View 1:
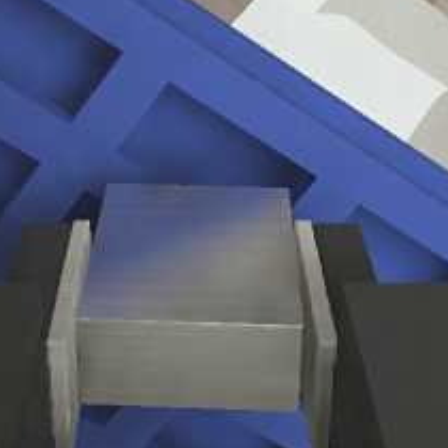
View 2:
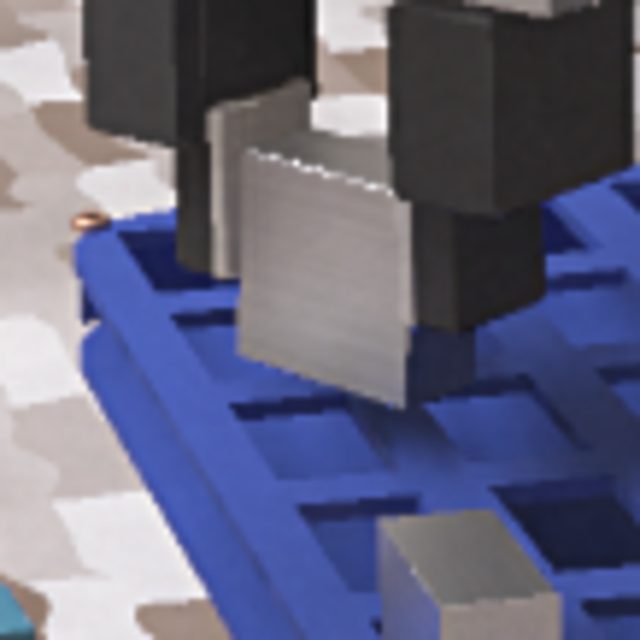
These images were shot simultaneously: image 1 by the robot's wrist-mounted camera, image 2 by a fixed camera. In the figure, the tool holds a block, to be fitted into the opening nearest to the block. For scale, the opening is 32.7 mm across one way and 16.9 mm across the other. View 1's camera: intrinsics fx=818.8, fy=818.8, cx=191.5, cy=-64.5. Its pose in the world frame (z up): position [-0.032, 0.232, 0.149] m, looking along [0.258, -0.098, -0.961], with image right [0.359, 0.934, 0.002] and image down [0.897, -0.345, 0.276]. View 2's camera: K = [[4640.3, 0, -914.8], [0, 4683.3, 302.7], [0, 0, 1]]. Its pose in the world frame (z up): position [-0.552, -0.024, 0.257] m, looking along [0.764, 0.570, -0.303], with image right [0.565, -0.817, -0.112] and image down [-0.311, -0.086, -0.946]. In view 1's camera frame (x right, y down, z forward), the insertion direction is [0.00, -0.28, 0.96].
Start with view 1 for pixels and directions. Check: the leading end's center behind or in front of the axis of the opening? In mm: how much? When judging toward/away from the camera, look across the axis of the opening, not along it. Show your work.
View 1: leading end at (197, 221), opening at (216, 164)
View 2: leading end at (355, 370), opening at (312, 435)
Let g be the gap along the axis, d the offset away from view 1's camera, and s the offset to the right in view 1
s ≈ -3.7 mm
In view 1 it looks 9.1 mm out along the axis: 0.53 g + 0.85 d + 0.02 s = 9.1
In view 2 it looks 9.0 mm out along the axis: 0.94 g + 0.27 d + 0.22 s = 9.0
Solving: g = 8.9 mm, d = 5.2 mm
=> behind, 5.2 mm
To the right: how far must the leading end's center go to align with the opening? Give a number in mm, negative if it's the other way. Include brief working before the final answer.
Leading end at (197, 221), opening at (216, 164)
Gap along the axis ≈ 9.1 mm
Pushed straight in, it lands at (197, 190)
Its miss has a component of 20.6 px to the left
Scale that way ≈ 5.56 px/mm
Offset = 20.6 / 5.56 = 3.7 mm
=> 3.7
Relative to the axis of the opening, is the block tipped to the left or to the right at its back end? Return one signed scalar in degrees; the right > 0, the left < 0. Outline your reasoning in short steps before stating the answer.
Leading end at (197, 221)
30 mm back along its center line: (188, 361)
If it were straight, that would be at (199, 357)
The difference has a component of 10.4 px to the left
At about 7.4 px/mm, that's 10.4 / 7.4 = 1.4 mm
Its back end leans asin(1.4 / 30) = 3° that way, so its leading end points to the right
=> -3
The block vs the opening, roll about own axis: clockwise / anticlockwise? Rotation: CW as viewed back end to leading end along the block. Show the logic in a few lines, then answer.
Across its leading end, its midline runs from (109, 218) to (286, 223)
Matched to the opening, that would run from (124, 174) to (268, 266)
So it's rolled about 35° anticlockwise
=> anticlockwise
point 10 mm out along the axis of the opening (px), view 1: (218, 197)
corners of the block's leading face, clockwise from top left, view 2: (238, 356), (307, 331), (474, 384), (404, 410)
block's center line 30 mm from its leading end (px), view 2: (360, 166)
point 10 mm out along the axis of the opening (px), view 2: (309, 368)
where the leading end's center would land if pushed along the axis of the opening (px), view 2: (356, 430)
